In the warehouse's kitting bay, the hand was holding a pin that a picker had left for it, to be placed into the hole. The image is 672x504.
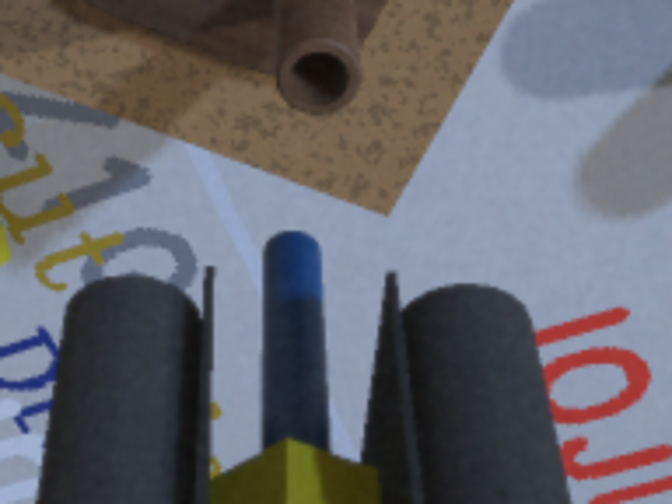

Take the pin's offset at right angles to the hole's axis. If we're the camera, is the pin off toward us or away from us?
away from us
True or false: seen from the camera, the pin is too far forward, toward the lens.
False
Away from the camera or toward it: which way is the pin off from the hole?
away
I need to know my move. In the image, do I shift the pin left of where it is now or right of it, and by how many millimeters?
Right of it, 3 mm
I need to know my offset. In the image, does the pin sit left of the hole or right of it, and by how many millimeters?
Left of it, 3 mm
